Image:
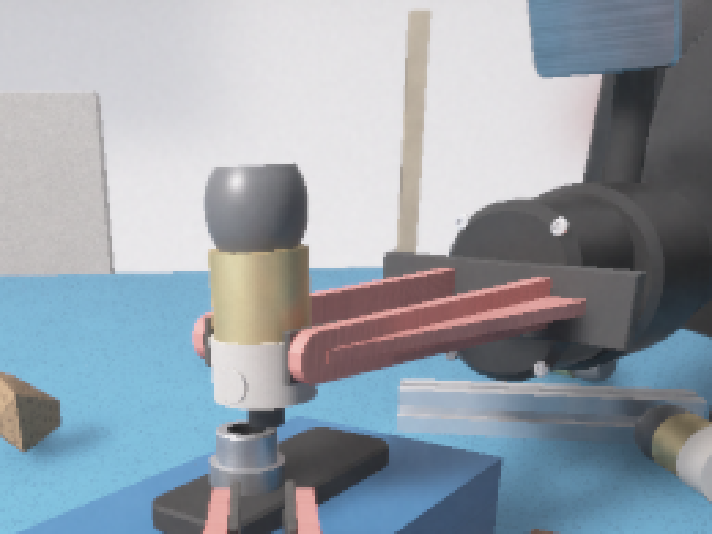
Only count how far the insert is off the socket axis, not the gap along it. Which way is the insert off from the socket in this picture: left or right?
right

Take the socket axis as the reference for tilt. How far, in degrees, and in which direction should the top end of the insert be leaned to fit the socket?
2° to the right
